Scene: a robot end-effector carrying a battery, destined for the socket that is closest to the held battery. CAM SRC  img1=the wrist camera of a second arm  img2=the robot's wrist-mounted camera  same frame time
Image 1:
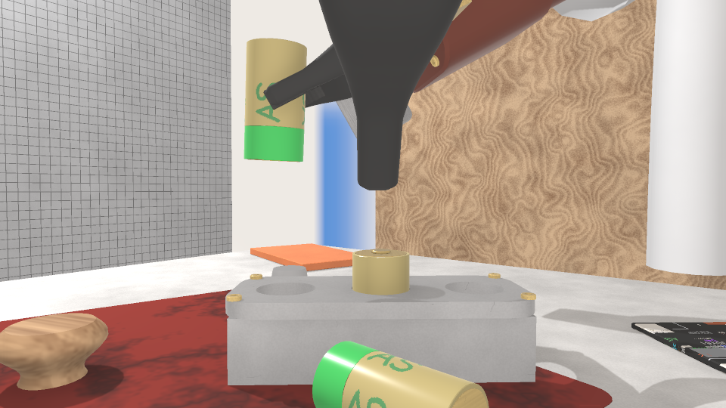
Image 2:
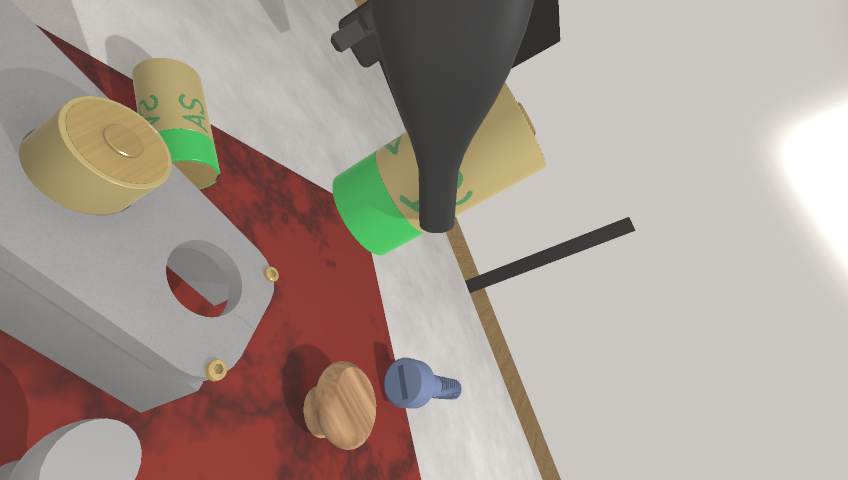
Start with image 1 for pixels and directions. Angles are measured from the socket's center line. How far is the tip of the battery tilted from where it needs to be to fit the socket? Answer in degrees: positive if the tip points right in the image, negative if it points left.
-2°
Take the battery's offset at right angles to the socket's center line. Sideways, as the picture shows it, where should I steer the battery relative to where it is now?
Further right
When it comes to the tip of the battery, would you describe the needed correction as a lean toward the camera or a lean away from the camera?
Toward
